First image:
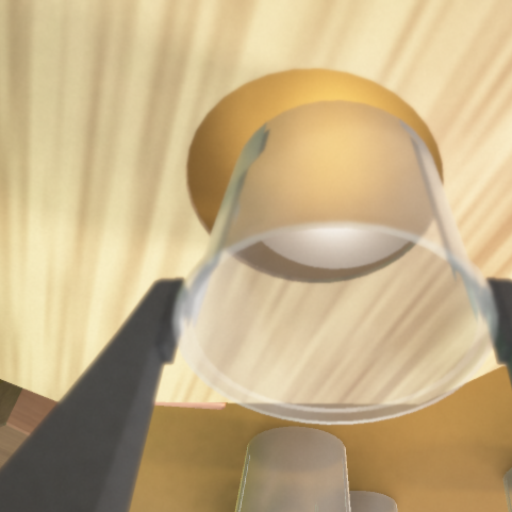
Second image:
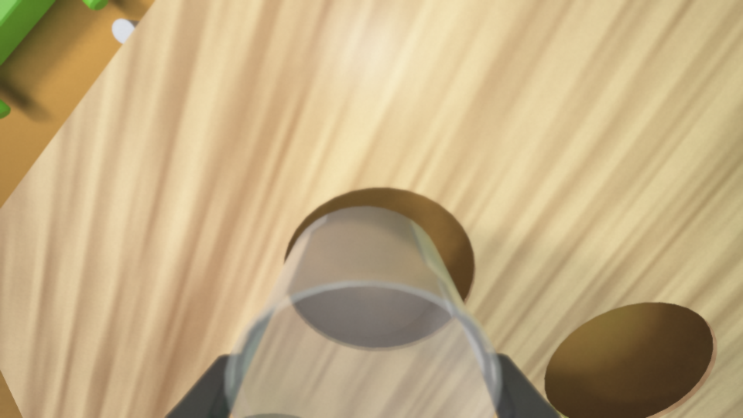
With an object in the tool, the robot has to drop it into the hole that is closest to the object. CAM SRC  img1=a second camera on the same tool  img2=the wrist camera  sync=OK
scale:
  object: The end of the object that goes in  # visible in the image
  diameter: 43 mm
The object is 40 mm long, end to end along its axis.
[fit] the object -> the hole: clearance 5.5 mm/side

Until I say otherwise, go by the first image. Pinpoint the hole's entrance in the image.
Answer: (315, 194)
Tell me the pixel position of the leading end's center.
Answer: (335, 196)
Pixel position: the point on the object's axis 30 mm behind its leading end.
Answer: (335, 301)
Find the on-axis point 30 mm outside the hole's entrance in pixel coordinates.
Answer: (311, 298)
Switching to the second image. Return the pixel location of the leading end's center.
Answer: (364, 277)
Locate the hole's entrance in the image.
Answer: (379, 277)
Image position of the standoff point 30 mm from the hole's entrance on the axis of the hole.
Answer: (384, 357)
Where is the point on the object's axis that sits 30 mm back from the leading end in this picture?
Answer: (364, 357)
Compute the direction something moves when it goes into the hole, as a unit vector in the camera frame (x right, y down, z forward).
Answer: [-0.01, -0.39, 0.92]
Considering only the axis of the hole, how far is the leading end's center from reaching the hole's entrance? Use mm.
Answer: 0.2 mm
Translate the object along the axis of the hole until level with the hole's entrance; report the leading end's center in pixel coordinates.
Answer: (364, 276)
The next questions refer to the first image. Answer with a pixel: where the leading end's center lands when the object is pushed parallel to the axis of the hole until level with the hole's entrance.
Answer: (335, 195)
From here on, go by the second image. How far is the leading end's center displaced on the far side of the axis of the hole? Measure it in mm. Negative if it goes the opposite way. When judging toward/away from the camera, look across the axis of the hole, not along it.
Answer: -0.4
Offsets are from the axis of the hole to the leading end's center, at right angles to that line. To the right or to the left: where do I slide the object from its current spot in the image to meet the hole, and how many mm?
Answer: To the right, 4.2 mm
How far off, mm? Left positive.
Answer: 4.2 mm
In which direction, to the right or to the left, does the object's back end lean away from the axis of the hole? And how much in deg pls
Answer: 0°
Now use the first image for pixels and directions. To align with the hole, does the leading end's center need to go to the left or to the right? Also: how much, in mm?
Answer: Left, 4.2 mm
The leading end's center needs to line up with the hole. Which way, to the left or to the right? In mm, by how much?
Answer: Left, 4.2 mm
